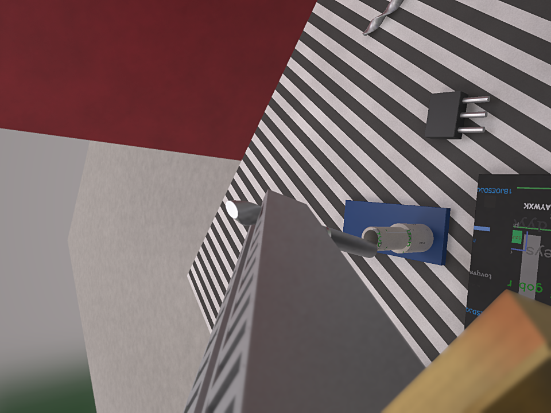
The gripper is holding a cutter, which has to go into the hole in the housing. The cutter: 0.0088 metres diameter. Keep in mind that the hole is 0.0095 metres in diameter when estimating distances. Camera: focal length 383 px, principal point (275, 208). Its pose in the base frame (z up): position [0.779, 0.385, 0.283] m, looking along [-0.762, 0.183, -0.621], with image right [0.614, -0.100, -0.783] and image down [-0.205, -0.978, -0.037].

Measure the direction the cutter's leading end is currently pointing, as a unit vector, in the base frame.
[-0.17, -0.16, -0.97]
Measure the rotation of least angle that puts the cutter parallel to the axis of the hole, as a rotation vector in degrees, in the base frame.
[9, -10, 0]
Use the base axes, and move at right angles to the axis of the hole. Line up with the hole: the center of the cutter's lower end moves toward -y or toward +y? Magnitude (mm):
+y, 5.7 mm
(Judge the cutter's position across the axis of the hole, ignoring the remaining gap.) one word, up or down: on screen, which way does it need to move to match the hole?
up
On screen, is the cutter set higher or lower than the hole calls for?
lower
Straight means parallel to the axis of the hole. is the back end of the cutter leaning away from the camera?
no
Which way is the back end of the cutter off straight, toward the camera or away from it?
Toward the camera, by 8.7°.
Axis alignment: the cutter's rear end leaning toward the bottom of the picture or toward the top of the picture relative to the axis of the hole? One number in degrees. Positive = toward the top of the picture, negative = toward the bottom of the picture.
+10.0
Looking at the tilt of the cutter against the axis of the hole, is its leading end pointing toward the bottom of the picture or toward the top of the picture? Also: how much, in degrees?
down, 10.0°
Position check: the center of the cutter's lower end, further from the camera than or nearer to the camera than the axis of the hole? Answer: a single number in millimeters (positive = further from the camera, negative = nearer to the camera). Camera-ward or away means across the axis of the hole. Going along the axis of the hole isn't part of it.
-0.2
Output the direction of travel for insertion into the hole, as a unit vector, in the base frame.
[0.00, 0.00, -1.00]
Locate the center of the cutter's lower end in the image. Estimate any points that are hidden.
(370, 249)
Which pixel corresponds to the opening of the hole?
(370, 238)
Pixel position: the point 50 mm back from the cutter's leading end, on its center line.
(311, 232)
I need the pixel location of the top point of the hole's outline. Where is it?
(370, 229)
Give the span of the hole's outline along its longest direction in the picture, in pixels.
18 px
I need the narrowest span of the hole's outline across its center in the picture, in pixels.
15 px
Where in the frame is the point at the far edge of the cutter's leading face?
(364, 249)
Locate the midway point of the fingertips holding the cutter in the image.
(277, 215)
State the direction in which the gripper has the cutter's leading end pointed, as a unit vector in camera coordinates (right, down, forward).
[0.68, 0.22, 0.70]
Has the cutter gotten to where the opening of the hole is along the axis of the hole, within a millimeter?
yes
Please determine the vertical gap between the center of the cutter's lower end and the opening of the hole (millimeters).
0.9 mm
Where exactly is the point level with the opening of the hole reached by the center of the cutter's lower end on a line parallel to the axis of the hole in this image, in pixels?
(371, 249)
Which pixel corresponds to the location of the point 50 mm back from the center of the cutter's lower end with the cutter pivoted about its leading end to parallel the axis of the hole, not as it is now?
(298, 253)
